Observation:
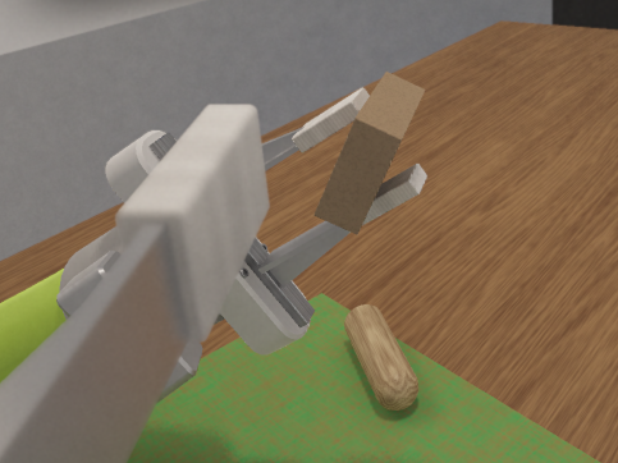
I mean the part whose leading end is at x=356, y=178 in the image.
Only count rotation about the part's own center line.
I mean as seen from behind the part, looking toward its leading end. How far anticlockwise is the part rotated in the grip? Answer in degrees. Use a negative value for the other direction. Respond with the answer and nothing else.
-31.2
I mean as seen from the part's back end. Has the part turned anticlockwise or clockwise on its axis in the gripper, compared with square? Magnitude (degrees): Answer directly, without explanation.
31.2 degrees clockwise
